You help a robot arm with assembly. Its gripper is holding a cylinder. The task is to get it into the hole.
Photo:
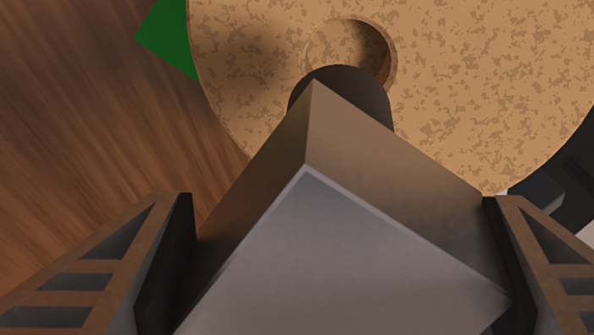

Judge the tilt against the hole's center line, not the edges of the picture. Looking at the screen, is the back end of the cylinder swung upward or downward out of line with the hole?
downward
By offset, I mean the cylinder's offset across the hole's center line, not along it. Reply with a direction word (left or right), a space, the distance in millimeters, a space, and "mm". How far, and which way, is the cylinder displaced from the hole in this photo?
left 2.8 mm
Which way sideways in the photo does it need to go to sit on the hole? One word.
right
